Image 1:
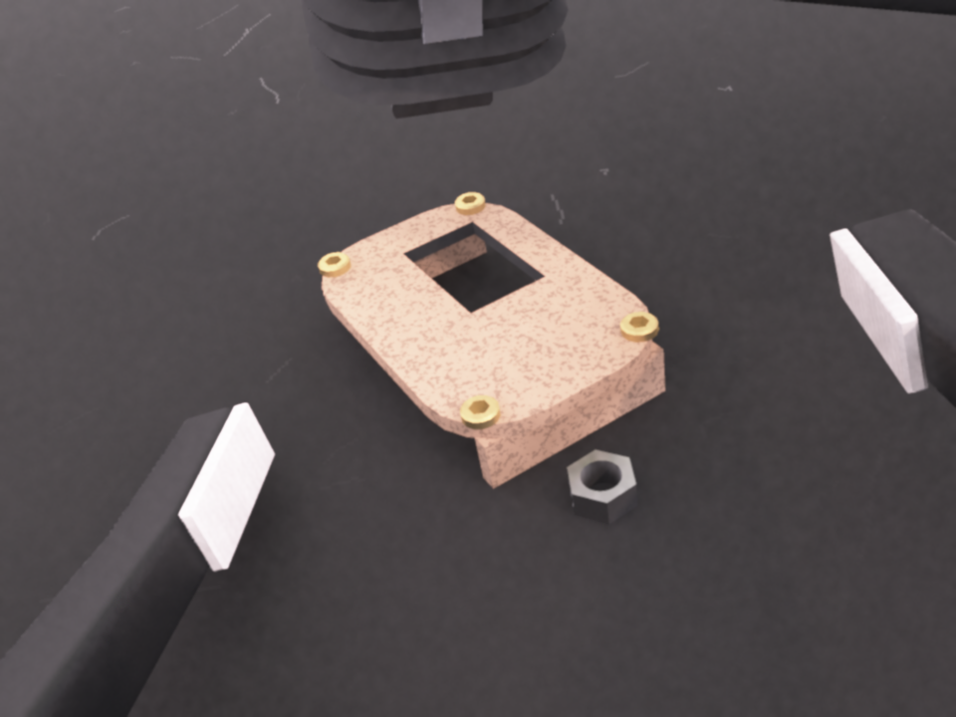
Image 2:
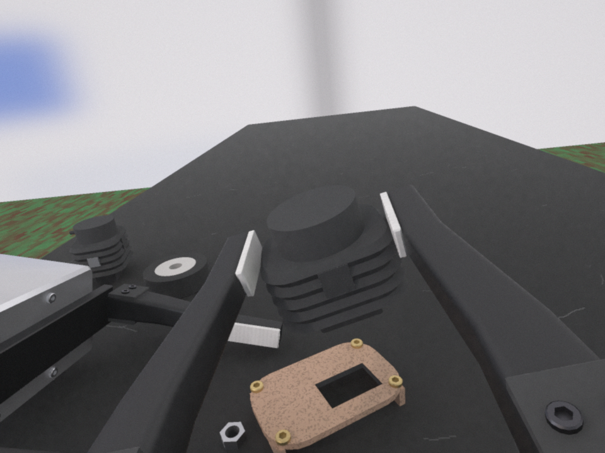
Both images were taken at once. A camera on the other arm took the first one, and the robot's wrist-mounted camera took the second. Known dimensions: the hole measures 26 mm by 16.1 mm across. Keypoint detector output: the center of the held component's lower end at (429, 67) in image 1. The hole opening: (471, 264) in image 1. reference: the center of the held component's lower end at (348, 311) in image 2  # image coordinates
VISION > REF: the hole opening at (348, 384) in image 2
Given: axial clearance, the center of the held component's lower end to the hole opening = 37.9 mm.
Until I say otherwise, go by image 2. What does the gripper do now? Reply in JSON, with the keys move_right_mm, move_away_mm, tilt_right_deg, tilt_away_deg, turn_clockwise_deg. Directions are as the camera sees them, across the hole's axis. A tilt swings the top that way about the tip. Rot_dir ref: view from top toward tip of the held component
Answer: {"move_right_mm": -2.9, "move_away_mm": -0.9, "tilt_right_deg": 12, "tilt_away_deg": 7, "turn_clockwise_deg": -20}

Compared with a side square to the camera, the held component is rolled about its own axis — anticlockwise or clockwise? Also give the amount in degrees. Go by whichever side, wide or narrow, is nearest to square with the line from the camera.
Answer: Clockwise, 0.7°

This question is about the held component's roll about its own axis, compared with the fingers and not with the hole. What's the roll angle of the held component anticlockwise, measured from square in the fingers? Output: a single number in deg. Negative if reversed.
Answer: 8.8
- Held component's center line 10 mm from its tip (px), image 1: (425, 12)
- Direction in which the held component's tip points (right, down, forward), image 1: [0.01, 0.62, 0.78]
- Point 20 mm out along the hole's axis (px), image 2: (345, 348)
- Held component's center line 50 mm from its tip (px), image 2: (310, 209)
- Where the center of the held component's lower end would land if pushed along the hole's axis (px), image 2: (354, 382)
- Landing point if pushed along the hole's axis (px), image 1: (466, 256)

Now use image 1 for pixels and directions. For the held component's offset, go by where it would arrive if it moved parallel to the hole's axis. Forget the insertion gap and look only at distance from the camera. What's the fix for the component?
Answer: Move it toward the camera.

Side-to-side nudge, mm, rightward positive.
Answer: 1 mm
